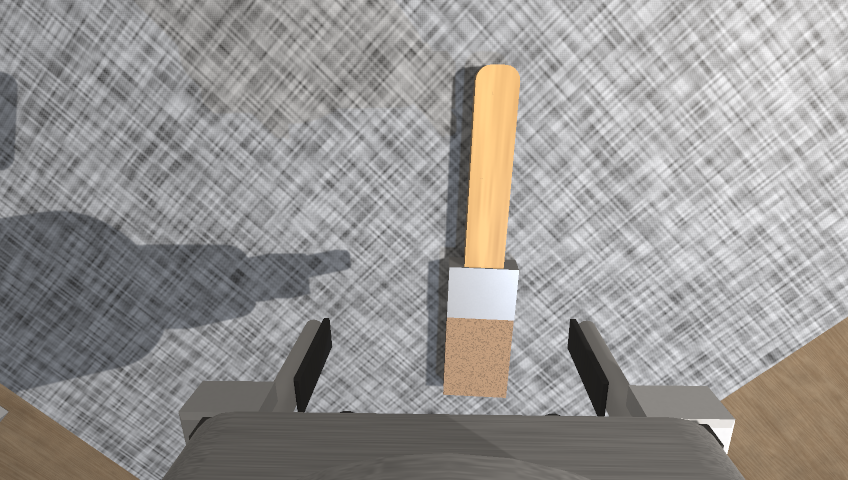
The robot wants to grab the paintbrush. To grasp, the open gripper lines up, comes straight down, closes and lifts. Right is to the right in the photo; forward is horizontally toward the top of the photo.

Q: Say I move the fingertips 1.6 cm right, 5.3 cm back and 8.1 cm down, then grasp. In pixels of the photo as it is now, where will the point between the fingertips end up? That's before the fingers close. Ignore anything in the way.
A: [481, 343]

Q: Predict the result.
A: The fingers miss it, and close on air.

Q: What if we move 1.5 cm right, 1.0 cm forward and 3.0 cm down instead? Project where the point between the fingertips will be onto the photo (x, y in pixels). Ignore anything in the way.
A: [494, 259]

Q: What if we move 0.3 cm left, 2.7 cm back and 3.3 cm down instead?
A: [437, 352]

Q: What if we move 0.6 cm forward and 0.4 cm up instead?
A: [448, 319]

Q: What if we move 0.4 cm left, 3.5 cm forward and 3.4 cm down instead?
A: [436, 180]
